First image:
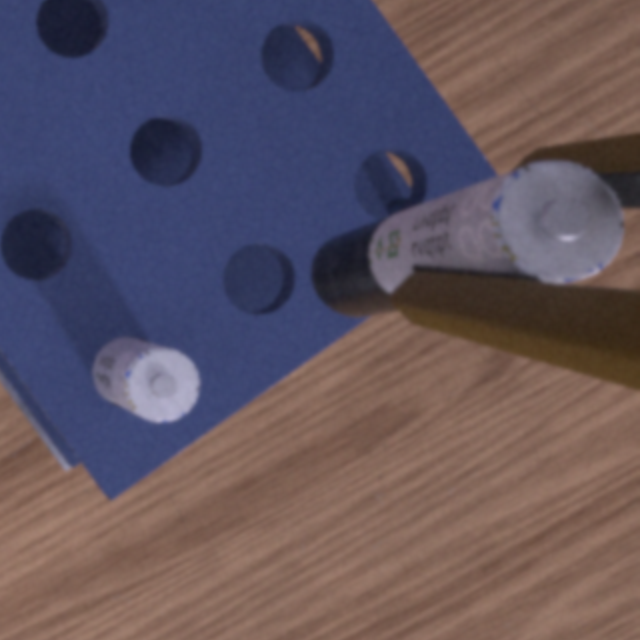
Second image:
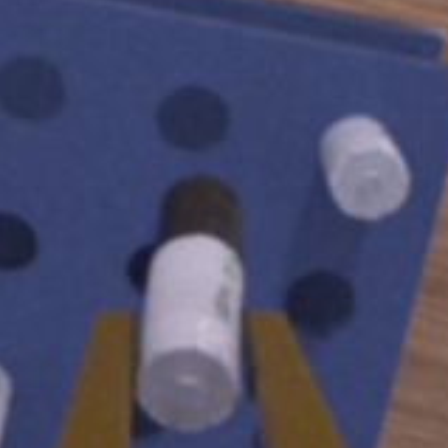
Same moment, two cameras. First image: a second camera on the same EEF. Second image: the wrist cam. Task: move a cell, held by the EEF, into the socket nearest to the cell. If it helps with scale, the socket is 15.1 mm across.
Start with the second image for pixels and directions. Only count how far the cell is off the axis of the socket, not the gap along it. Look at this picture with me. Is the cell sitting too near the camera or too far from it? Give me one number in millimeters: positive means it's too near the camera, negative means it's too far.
-3.9 mm
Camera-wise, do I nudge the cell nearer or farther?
nearer
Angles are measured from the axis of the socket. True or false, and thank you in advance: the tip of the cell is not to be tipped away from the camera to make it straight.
False
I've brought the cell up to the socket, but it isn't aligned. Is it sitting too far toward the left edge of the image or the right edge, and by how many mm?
The right edge, 0.6 mm
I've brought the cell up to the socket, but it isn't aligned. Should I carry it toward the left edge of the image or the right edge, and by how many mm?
The left edge, 0.6 mm
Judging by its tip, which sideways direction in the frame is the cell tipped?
Right
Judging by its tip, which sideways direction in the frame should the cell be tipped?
Left
